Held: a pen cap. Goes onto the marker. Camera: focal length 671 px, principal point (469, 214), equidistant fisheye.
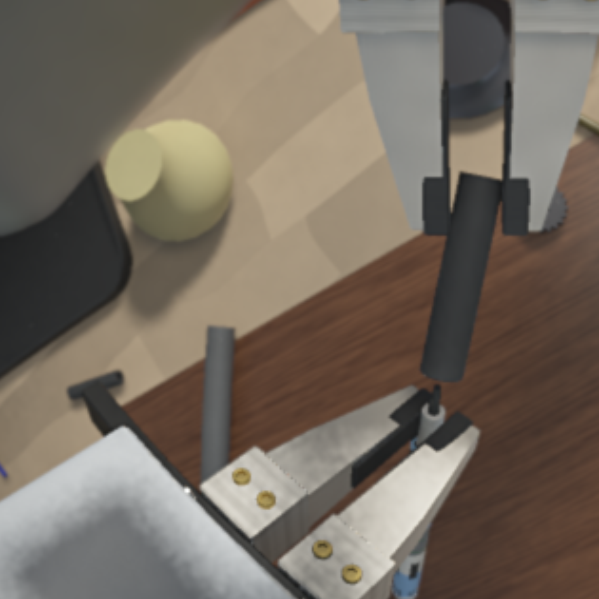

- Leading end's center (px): (441, 374)
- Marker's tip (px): (437, 387)
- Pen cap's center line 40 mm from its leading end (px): (478, 195)
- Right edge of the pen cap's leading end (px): (462, 379)
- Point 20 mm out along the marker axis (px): (447, 328)
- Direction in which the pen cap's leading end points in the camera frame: [-0.20, 0.98, 0.07]
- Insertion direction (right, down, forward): [-0.14, 0.81, 0.57]
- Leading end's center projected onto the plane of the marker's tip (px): (436, 404)
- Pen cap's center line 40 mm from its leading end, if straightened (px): (465, 229)

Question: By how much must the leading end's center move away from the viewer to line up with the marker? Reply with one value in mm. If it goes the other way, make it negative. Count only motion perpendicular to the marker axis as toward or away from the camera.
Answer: 5

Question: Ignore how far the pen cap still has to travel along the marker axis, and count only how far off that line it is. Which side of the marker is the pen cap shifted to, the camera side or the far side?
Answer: The camera side, 5 mm.

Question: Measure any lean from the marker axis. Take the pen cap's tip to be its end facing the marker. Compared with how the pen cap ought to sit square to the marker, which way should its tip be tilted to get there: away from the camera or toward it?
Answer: Away from the camera

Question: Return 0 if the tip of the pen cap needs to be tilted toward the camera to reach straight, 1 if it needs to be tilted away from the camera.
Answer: 1

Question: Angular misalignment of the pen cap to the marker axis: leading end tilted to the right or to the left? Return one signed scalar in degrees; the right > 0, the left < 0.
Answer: -2

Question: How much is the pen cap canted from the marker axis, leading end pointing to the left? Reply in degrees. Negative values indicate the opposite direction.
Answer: 2
